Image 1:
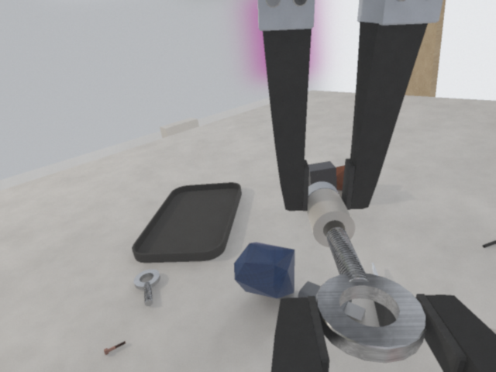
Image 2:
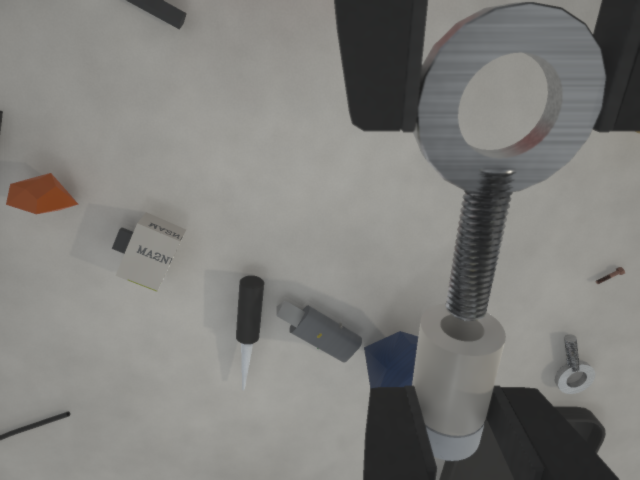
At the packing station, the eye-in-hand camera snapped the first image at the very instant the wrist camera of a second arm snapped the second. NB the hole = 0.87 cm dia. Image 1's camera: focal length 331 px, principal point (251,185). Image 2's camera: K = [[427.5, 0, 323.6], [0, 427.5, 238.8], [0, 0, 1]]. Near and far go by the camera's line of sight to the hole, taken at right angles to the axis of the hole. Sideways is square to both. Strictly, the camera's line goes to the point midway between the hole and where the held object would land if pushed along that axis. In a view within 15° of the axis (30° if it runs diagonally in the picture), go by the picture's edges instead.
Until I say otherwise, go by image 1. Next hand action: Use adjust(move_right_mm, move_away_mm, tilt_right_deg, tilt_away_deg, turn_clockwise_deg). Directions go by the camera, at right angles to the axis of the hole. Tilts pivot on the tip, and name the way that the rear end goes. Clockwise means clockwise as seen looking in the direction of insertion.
adjust(0.0, 0.0, 0, 0, 0)
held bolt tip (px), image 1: (336,235)
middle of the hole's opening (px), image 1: (334,229)
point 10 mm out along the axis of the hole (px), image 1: (339,243)
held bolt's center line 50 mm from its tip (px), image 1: (381,343)
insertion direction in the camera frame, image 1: [0.02, -0.39, 0.92]
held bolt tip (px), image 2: (465,309)
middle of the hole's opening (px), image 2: (462,327)
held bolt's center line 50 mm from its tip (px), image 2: (518,29)
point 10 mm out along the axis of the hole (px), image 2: (469,286)
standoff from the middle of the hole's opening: 4 mm
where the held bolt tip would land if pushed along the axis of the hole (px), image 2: (462,327)
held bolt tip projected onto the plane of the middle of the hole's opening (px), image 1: (334,229)
